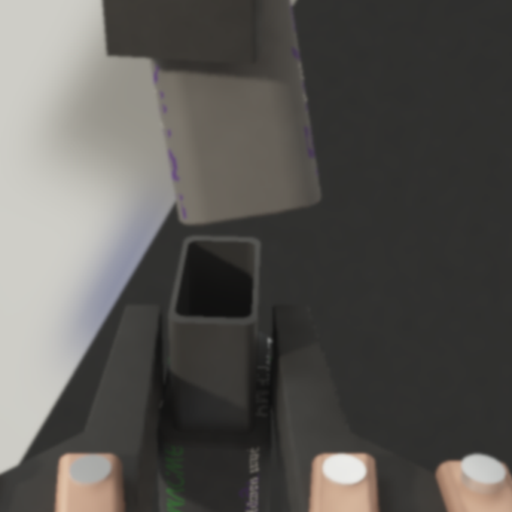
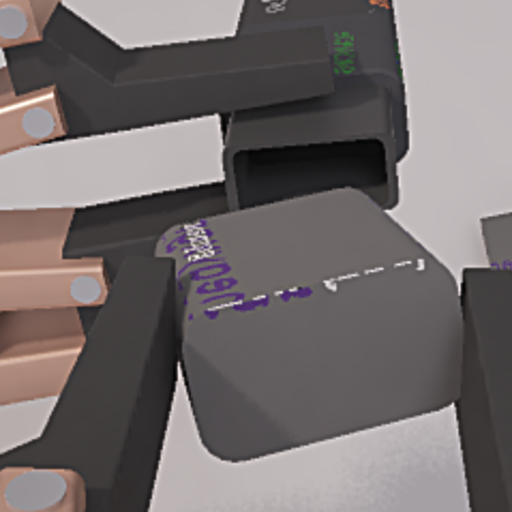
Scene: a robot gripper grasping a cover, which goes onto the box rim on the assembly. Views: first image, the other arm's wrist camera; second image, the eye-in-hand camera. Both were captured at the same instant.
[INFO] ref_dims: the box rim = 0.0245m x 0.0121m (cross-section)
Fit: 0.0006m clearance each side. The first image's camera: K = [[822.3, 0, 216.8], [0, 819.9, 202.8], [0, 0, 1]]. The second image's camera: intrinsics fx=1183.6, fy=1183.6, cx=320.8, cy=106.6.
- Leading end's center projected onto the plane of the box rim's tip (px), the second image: (278, 211)
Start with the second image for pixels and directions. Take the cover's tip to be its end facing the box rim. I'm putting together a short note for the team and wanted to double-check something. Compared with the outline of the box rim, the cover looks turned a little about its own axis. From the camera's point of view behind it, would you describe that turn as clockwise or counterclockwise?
Counterclockwise
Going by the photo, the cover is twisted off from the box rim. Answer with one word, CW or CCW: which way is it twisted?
CCW
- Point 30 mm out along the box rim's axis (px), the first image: (216, 80)
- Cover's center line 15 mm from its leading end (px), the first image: (231, 82)
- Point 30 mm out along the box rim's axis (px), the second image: (305, 287)
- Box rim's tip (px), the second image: (311, 178)
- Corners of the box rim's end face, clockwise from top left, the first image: (185, 235), (260, 237), (257, 325), (166, 322)
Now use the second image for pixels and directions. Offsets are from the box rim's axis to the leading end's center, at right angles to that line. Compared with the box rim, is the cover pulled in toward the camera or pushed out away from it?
Pushed out
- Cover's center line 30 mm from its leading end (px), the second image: (323, 349)
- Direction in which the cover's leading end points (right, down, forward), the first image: [0.17, 0.97, 0.18]
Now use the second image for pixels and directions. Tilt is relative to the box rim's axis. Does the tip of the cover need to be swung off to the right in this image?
Yes.
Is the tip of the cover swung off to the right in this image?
No.
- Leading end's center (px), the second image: (273, 267)
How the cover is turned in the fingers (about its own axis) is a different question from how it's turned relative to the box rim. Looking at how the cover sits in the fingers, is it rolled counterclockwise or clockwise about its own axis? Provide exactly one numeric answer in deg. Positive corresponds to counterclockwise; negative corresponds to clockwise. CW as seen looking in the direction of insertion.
12
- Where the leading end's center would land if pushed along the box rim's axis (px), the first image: (249, 296)
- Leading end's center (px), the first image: (251, 194)
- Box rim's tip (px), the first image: (217, 276)
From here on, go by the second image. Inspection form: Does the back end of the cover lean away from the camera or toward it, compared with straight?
The back end leans 14° toward the camera.
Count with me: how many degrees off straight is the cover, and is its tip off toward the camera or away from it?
14 degrees, away from the camera.
